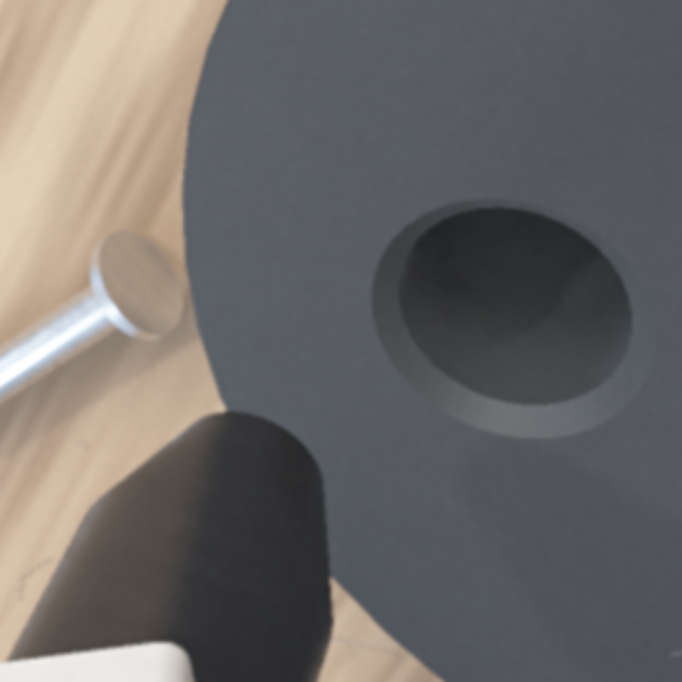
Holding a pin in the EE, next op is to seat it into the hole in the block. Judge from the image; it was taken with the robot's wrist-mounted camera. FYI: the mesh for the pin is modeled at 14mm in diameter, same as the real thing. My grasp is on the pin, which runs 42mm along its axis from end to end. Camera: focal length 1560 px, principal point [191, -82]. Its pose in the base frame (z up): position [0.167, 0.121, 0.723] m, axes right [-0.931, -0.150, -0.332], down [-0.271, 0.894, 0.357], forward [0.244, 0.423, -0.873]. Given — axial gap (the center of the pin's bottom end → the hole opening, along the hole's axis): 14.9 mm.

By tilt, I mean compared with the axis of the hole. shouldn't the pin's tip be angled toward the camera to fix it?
no
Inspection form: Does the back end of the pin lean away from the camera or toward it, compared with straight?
The back end leans 2° away from the camera.
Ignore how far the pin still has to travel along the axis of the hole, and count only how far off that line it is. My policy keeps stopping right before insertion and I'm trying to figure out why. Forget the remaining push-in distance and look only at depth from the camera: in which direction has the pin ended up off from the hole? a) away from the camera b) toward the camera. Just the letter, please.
a
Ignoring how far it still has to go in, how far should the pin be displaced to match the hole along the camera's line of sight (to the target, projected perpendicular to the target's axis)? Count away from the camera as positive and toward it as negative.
-5.3 mm
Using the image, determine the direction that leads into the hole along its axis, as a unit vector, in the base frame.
[0.00, 0.00, -1.00]
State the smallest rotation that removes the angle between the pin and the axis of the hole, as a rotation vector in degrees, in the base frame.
[2, 0, 0]
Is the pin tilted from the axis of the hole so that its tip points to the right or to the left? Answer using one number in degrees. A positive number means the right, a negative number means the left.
-1
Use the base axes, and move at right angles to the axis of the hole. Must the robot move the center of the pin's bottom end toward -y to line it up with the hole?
yes
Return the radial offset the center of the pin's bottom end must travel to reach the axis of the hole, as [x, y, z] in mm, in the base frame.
[-11.3, -4.6, 0.0]
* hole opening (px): [509, 321]
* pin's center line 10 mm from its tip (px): [191, 611]
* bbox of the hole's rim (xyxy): [394, 219, 629, 419]
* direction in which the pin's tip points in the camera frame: [0.33, -0.39, 0.86]
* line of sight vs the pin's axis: 46 deg
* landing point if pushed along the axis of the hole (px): [319, 318]
